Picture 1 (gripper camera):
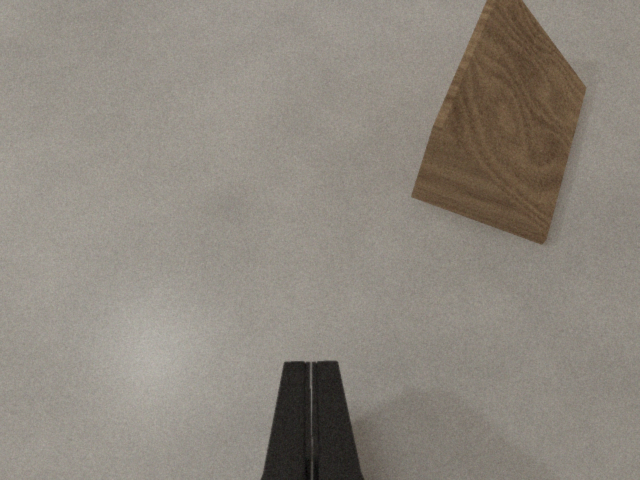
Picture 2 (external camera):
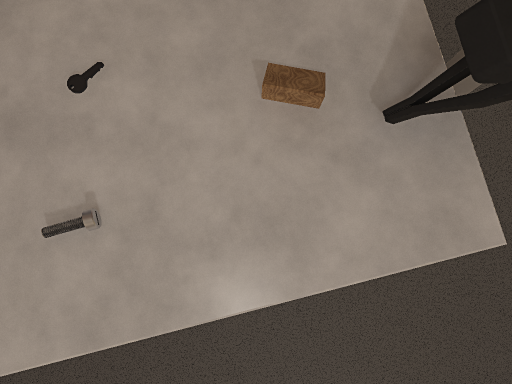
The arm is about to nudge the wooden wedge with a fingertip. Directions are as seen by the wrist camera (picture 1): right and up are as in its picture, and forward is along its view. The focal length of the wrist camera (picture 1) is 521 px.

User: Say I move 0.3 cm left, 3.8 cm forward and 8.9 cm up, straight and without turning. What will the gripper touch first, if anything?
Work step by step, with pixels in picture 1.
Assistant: Path of the gripper's tip: (311, 407) to (302, 36)
Height above the table: 1.1 cm to 1.9 cm
Nothing is in the way.
Answer: Nothing
